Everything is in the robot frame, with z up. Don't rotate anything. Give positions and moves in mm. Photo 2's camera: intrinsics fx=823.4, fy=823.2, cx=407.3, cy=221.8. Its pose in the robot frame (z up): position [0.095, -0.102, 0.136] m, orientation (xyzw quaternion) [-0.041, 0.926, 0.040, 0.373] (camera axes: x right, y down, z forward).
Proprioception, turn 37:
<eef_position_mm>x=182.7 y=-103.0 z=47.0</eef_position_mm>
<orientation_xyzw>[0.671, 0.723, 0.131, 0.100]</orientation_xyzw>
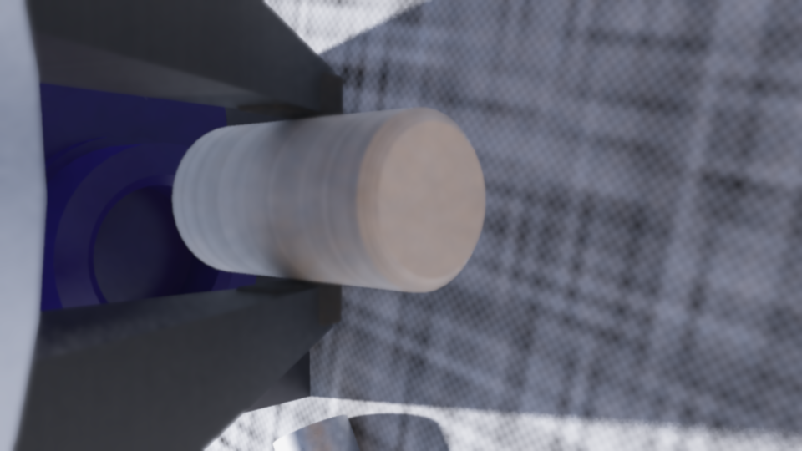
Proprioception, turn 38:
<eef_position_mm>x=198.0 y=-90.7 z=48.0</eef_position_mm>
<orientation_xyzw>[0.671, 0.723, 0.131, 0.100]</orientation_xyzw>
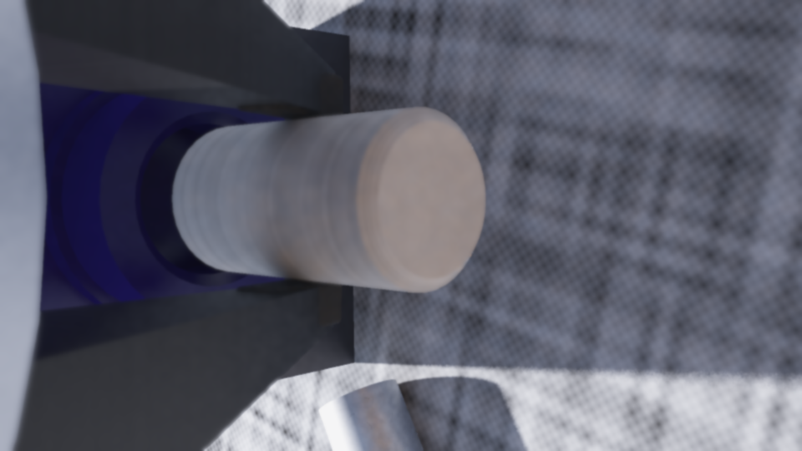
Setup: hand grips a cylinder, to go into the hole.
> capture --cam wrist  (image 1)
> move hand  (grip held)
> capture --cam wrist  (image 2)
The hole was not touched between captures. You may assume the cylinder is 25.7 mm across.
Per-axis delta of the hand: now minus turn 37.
x=15.3 y=12.3 z=1.0
